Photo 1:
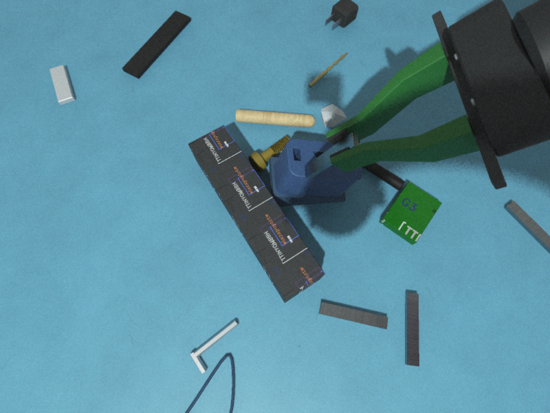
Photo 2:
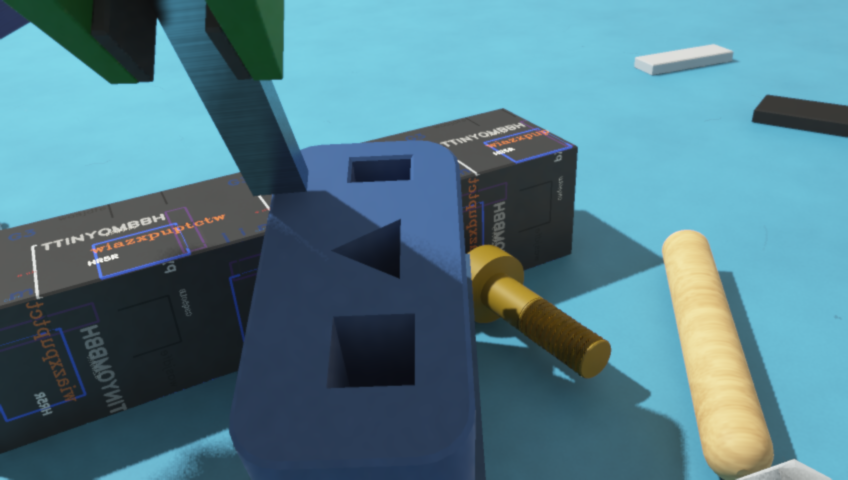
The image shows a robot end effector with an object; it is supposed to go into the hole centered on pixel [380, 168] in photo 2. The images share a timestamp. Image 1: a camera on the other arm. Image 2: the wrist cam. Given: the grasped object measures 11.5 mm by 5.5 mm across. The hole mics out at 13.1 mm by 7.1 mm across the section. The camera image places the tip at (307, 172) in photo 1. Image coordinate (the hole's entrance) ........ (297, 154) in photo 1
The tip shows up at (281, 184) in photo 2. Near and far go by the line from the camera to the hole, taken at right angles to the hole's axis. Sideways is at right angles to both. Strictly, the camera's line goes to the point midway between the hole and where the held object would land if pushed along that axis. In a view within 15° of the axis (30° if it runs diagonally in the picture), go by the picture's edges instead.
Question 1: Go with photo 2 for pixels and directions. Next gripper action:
Tilt the object's tail end 6° right and 9° away from the camera, pivoting on its tip. Move the object 21.5 mm right and 2.4 mm away from the camera. Then push it straight in.
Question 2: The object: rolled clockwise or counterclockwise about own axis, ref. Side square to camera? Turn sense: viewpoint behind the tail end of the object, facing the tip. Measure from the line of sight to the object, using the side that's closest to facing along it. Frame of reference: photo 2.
clockwise
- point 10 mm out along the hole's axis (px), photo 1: (301, 148)
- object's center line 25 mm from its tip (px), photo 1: (323, 162)
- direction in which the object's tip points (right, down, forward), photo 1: [-0.46, 0.27, 0.84]
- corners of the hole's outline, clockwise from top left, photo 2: (351, 159), (410, 156), (410, 178), (350, 180)
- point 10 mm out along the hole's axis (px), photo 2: (376, 132)
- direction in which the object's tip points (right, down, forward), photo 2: [0.11, 0.53, 0.84]
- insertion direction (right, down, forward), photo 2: [0.05, 0.68, 0.74]
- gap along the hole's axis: 2.8 mm
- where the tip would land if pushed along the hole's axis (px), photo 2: (284, 193)
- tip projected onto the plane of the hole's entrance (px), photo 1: (306, 174)
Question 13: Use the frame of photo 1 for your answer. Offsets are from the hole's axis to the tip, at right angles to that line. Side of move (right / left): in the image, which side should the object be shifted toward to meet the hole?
Left
